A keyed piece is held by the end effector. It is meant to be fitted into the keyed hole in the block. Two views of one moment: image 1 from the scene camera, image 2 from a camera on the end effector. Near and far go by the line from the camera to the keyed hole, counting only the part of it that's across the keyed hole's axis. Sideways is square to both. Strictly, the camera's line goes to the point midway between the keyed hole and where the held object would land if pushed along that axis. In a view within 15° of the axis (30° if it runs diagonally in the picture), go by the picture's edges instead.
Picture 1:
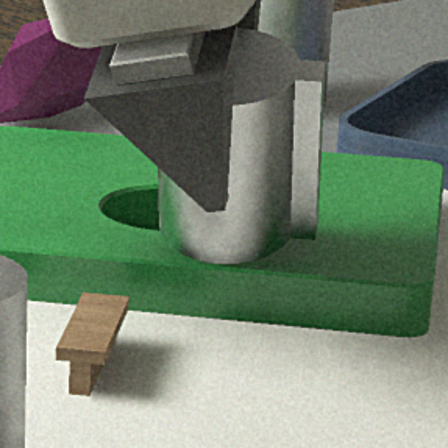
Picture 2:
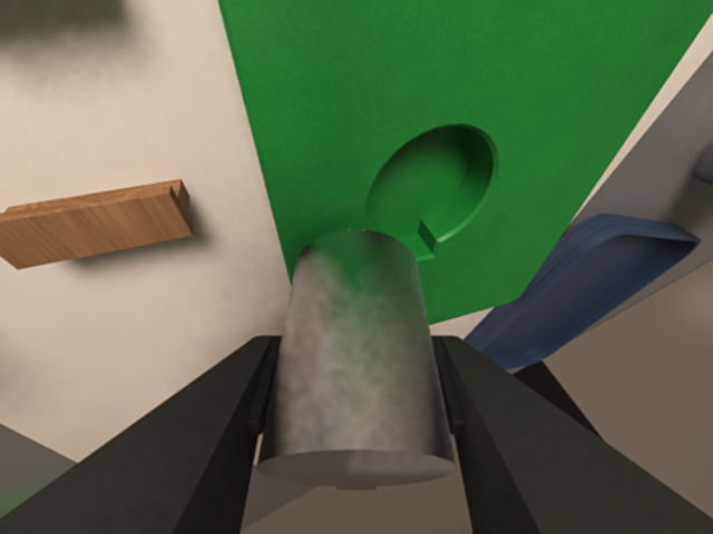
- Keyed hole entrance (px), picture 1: (169, 207)
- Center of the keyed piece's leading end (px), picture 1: (227, 222)
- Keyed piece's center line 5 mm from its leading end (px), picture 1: (227, 207)
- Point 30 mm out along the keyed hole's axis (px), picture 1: (173, 101)
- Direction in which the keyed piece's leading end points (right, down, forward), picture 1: [0.06, 0.75, 0.66]
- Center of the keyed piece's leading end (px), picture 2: (356, 276)
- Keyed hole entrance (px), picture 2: (432, 197)
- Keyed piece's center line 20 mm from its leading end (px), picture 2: (356, 336)
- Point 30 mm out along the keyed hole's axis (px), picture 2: (499, 276)
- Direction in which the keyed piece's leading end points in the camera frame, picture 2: [0.00, -0.73, 0.69]
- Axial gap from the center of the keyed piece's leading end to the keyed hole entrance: 5.4 mm
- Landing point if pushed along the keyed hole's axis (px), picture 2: (351, 263)
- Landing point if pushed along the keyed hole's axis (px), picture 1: (225, 242)
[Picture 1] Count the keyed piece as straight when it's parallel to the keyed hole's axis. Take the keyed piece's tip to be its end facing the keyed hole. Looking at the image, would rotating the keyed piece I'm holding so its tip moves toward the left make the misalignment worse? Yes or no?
No
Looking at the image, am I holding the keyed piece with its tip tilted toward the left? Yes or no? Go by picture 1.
No
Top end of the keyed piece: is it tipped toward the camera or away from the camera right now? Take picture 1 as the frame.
toward
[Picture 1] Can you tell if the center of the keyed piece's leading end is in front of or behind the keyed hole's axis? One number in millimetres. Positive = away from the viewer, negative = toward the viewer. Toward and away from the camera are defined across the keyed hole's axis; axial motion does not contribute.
-25.8
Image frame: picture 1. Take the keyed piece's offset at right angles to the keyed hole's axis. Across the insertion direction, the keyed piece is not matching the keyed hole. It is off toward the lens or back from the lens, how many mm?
Toward the lens, 25.8 mm.
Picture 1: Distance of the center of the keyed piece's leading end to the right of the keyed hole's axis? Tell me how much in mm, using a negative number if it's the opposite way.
+15.8
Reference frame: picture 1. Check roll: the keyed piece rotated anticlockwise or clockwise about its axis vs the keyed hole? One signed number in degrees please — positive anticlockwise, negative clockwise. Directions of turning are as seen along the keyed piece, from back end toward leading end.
0
